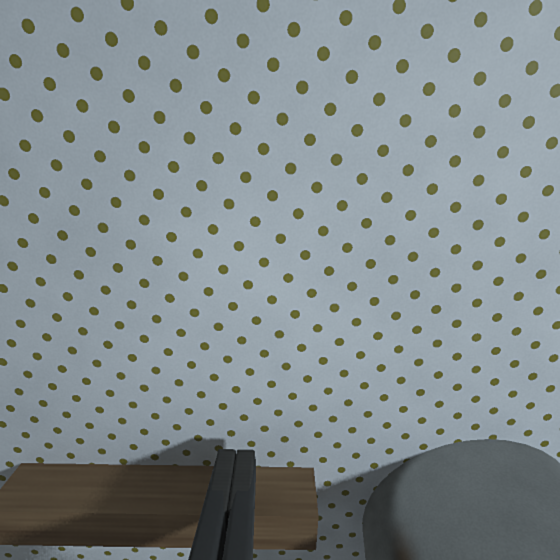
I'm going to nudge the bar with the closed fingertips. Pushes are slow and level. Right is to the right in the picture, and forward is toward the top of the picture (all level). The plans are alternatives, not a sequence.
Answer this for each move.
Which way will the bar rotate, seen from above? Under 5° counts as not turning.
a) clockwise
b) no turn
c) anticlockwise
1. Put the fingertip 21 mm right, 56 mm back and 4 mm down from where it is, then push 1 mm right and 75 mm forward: c
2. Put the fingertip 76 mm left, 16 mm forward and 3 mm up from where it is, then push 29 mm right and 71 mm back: c
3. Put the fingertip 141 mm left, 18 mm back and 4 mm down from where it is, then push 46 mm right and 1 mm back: b
